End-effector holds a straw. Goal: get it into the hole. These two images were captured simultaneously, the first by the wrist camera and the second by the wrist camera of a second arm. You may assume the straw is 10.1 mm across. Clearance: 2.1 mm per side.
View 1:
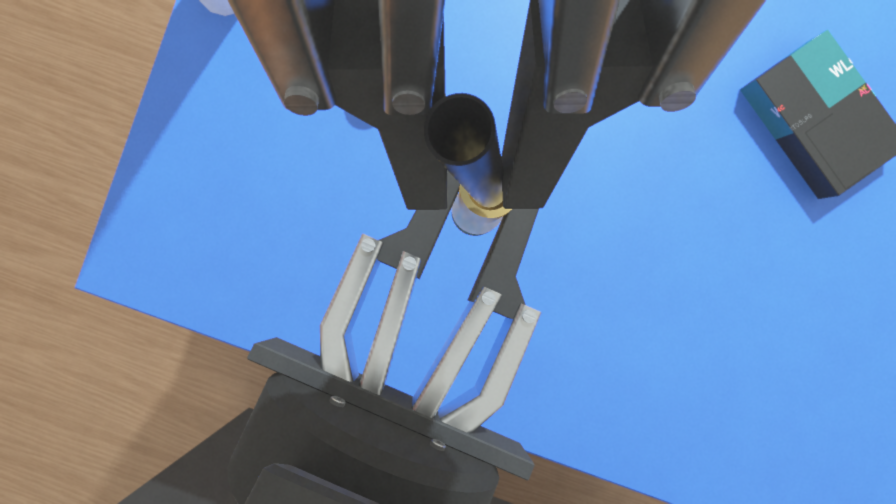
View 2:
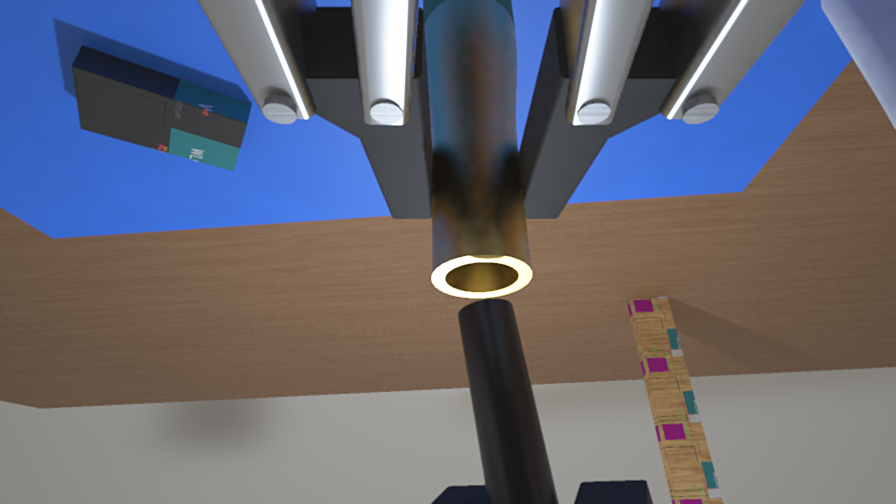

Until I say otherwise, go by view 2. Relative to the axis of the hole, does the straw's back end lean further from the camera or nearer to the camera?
Nearer
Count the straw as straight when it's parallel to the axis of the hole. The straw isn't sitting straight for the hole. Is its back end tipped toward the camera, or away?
Toward
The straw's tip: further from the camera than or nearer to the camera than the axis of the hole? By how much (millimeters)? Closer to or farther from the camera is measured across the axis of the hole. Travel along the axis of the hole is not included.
Nearer, 2 mm
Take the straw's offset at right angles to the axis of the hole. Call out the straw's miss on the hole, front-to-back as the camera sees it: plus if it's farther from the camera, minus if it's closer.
-2 mm
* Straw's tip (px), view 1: (489, 190)
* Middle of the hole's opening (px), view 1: (490, 187)
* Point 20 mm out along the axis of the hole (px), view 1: (496, 176)
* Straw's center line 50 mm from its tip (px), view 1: (474, 159)
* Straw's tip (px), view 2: (485, 311)
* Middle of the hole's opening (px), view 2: (481, 278)
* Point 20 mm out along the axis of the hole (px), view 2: (487, 383)
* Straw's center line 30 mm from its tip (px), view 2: (521, 497)
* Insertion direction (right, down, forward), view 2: [-0.02, -0.88, 0.47]
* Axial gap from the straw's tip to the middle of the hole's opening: 8 mm
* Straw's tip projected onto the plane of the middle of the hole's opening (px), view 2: (483, 273)
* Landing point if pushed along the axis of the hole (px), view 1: (487, 193)
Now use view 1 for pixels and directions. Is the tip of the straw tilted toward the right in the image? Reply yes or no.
yes
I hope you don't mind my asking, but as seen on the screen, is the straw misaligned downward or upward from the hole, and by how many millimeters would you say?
Downward, 2 mm
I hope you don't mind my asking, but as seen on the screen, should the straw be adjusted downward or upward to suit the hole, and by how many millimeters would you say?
Upward, 2 mm
